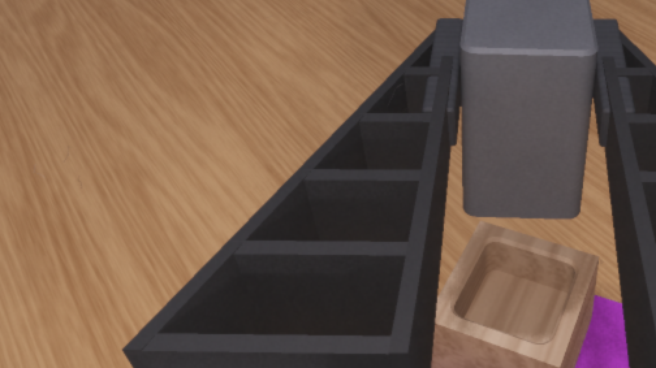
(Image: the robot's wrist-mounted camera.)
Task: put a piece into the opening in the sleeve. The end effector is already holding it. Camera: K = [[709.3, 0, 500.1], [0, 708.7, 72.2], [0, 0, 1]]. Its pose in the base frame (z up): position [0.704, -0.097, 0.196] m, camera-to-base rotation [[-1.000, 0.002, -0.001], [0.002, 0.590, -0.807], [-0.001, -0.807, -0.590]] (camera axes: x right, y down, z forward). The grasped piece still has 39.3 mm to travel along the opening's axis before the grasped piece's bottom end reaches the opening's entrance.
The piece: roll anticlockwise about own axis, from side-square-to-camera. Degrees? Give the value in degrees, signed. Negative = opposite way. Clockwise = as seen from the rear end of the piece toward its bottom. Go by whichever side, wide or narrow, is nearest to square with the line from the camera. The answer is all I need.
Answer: 2
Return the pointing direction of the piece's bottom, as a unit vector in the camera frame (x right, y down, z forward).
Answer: [-0.02, 0.83, 0.55]
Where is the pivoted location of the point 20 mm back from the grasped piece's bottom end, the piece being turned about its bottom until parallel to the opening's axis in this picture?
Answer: [522, 116]
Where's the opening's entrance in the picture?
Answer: [516, 286]
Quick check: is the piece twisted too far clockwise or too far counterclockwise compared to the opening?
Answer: counterclockwise
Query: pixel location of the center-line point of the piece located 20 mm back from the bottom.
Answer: [524, 114]
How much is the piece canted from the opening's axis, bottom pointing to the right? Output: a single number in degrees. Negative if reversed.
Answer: -1
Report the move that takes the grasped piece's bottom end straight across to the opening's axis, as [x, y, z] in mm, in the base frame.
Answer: [0.8, 1.2, 0.0]
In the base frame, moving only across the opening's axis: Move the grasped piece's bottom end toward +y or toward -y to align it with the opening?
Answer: +y
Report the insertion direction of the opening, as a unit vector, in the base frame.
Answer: [0.00, 0.00, -1.00]
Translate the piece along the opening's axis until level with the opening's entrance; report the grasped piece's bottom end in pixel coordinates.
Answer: [518, 283]
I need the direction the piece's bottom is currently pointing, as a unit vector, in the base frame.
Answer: [0.02, 0.05, -1.00]
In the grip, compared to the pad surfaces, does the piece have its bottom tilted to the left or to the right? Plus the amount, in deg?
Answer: 2° left
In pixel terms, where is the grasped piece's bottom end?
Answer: [521, 180]
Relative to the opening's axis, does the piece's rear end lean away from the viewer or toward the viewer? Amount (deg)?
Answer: 3° away
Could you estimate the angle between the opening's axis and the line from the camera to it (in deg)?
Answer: 37
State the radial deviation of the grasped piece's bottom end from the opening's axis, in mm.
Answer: 1
